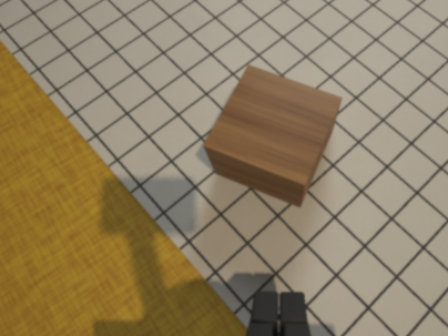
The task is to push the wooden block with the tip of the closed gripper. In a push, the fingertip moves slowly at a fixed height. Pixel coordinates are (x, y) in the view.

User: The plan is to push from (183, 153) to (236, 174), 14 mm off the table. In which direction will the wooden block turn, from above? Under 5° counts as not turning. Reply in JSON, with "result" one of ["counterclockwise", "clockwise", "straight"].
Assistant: {"result": "counterclockwise"}
